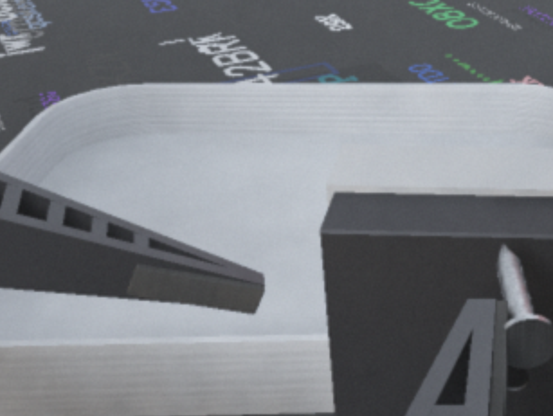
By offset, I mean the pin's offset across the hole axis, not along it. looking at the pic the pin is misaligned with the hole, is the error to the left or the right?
to the left
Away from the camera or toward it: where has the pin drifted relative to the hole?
Toward it
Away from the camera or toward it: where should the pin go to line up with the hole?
Away from it
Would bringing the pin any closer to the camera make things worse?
Yes
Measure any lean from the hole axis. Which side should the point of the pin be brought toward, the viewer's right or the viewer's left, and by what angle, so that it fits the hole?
The viewer's right, 9°
